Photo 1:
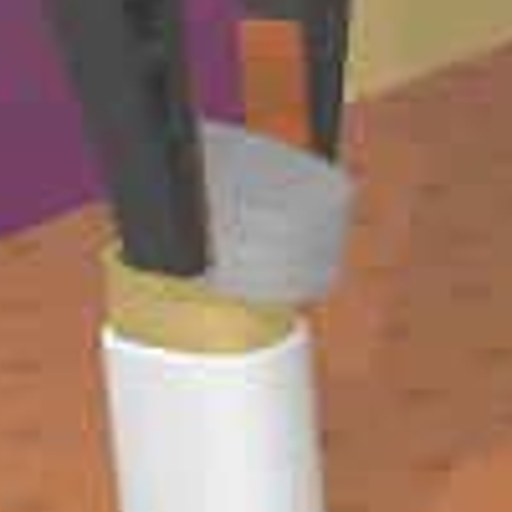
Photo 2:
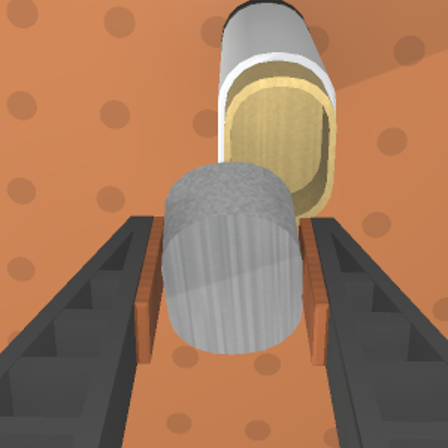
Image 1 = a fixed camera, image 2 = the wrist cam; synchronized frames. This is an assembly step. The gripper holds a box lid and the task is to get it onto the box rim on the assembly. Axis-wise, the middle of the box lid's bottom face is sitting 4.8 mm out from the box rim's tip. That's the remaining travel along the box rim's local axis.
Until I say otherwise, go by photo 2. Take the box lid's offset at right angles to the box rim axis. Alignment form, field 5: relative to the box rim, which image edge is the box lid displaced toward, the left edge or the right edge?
Left edge

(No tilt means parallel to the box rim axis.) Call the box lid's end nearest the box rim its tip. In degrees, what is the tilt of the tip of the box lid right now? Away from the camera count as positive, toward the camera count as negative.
-14°

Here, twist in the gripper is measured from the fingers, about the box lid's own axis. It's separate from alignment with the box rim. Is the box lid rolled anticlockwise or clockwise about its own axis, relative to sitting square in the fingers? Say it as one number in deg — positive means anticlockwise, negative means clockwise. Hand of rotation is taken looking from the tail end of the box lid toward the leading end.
4

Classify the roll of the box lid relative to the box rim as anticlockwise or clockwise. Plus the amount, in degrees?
anticlockwise, 4°

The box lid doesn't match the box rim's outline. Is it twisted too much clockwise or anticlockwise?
anticlockwise

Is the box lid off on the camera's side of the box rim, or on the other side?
the other side

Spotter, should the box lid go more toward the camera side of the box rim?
Yes
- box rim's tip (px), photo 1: [196, 255]
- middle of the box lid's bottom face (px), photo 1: [232, 256]
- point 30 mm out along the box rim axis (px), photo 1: [178, 75]
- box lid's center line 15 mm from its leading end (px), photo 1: [245, 169]
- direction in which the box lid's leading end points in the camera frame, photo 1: [-0.23, 0.86, 0.45]
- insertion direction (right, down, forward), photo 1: [0.01, 0.92, 0.40]
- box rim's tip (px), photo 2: [279, 154]
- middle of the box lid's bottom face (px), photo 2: [230, 232]
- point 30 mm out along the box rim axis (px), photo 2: [290, 222]
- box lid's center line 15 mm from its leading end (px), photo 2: [233, 287]
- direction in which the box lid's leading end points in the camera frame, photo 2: [-0.02, -0.58, 0.82]
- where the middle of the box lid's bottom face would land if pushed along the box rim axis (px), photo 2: [230, 221]
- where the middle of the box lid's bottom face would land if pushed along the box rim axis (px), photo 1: [235, 285]

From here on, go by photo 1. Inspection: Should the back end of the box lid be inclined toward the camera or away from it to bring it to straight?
The back end should be inclined 7° away from the camera.

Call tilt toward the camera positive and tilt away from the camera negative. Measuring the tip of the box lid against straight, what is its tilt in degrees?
-7°

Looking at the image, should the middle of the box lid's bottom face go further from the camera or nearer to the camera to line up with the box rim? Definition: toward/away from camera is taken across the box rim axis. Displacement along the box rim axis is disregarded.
further
